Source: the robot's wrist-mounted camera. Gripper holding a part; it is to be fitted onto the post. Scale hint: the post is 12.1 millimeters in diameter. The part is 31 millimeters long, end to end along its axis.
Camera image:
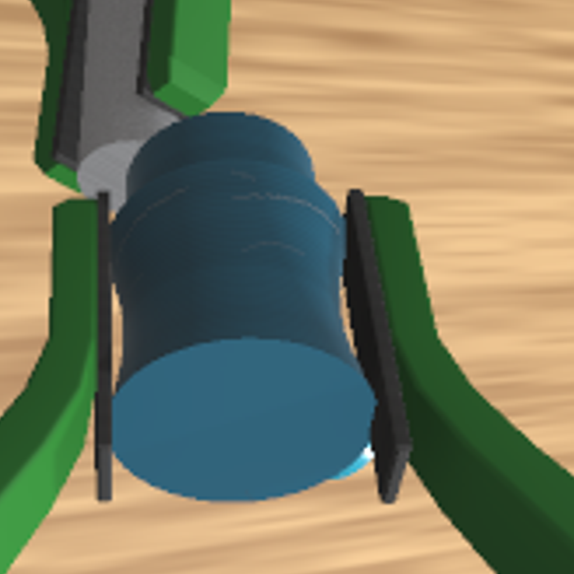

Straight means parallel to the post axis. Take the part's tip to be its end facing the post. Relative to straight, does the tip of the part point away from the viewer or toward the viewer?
away
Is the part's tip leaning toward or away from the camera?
It's leaning away from the camera.
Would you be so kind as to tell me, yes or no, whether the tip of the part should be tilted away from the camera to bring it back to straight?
No
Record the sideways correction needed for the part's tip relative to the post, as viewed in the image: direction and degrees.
Right, 3°
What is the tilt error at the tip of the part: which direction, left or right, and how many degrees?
Left, 3°
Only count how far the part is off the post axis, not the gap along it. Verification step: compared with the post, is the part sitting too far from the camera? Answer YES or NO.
NO
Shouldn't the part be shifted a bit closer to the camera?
No
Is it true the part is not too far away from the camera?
Yes
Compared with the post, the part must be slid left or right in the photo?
Left
